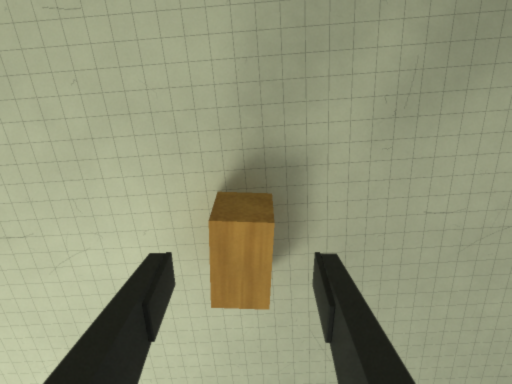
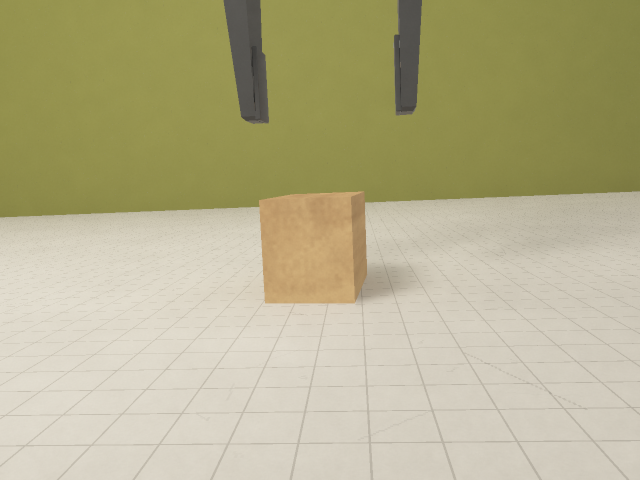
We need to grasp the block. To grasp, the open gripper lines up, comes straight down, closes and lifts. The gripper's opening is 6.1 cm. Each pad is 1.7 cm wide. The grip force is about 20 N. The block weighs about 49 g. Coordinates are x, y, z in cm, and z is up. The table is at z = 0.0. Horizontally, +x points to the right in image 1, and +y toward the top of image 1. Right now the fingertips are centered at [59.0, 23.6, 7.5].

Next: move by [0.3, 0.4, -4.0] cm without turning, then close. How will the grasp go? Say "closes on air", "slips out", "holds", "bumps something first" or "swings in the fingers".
holds

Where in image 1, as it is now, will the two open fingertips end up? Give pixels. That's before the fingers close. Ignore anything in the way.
[196, 218] and [309, 218]

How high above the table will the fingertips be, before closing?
3.5 cm

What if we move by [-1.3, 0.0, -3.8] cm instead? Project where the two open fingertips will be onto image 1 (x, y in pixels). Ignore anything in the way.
[166, 226] and [279, 226]

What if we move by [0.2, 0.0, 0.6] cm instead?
[175, 276] and [319, 276]
